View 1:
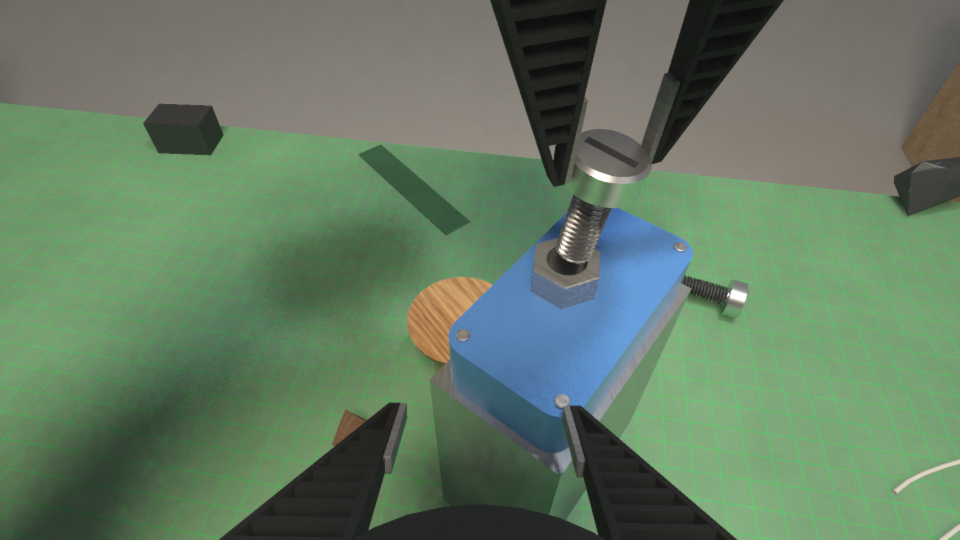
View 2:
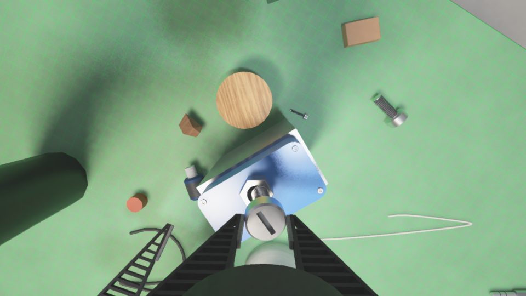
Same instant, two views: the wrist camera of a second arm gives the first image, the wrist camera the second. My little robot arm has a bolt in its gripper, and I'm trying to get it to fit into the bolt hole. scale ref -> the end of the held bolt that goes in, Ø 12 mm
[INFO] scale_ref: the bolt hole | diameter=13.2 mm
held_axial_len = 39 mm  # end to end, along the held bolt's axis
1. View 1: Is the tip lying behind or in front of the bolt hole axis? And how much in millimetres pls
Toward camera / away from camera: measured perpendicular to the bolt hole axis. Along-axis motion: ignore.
behind, 2.7 mm
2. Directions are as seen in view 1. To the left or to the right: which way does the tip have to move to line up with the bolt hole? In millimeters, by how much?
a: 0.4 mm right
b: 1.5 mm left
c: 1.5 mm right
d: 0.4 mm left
b
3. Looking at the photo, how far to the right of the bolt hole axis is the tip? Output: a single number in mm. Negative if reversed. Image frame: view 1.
1.5
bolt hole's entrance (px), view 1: [567, 260]
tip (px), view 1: [573, 250]
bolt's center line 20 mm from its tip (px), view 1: [591, 204]
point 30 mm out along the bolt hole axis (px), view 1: [580, 186]
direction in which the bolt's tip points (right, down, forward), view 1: [-0.13, 0.64, 0.75]
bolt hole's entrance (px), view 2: [256, 194]
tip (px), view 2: [260, 193]
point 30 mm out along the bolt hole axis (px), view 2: [254, 212]
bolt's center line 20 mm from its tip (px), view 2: [263, 207]
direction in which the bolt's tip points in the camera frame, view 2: [-0.09, -0.24, 0.97]
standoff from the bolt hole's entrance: 2.1 mm
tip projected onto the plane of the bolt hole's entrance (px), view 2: [260, 192]
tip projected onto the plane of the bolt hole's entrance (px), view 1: [572, 254]
